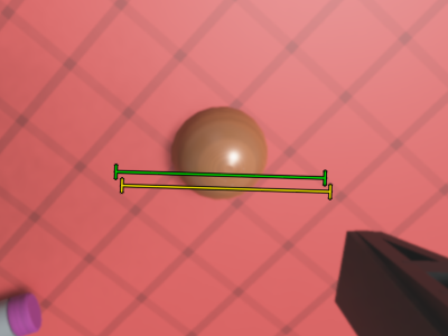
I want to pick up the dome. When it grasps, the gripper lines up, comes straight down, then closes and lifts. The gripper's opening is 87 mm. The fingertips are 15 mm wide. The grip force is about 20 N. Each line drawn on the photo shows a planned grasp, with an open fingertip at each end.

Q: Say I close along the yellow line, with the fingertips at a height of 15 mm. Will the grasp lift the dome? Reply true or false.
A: false
